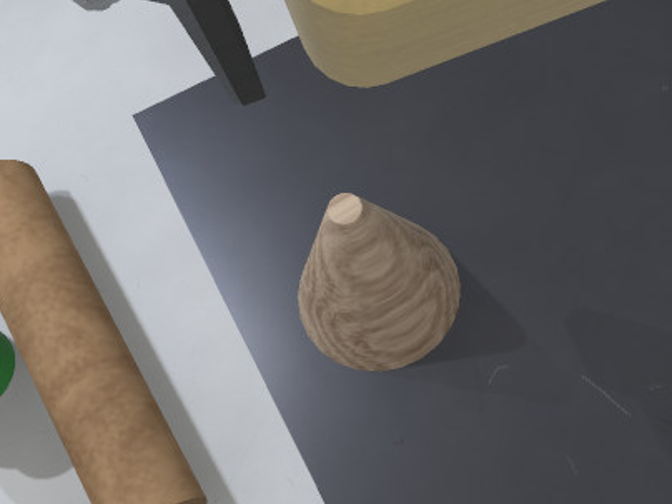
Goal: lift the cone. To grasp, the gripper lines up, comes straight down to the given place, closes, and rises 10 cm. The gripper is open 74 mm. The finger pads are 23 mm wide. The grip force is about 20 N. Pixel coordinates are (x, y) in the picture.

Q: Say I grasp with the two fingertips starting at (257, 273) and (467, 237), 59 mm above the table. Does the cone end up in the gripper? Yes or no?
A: Yes
